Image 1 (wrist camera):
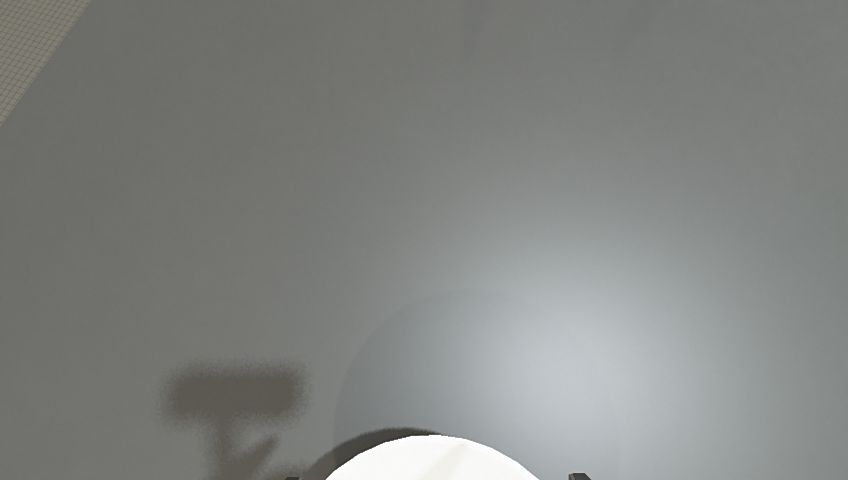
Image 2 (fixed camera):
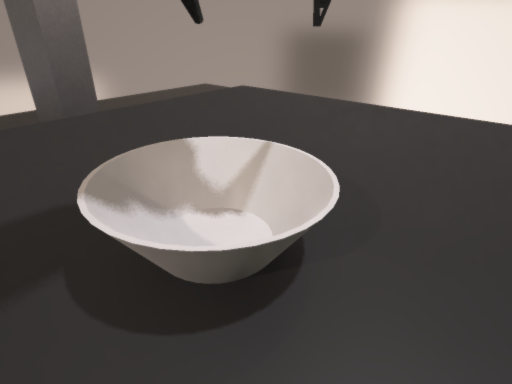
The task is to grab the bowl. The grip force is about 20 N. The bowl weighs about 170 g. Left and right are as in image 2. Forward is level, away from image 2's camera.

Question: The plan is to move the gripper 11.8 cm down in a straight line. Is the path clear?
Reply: No.
